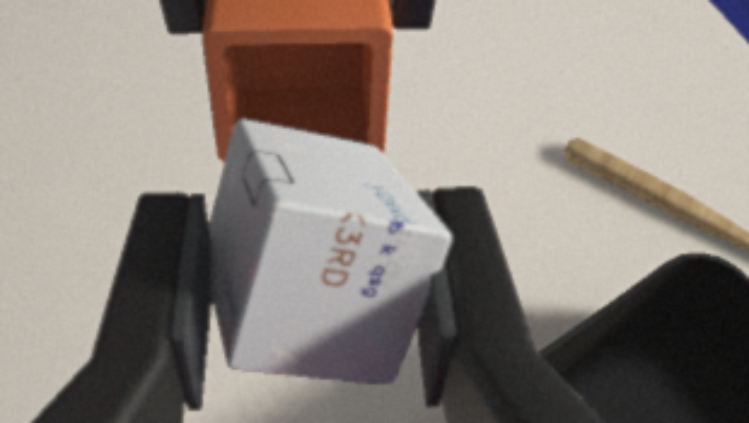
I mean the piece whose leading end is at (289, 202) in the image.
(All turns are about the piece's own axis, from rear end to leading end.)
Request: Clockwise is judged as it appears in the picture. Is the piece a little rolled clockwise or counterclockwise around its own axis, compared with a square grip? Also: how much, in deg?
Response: 17° clockwise
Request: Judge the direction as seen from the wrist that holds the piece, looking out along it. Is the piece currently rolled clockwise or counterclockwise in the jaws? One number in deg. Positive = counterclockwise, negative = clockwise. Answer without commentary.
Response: -17
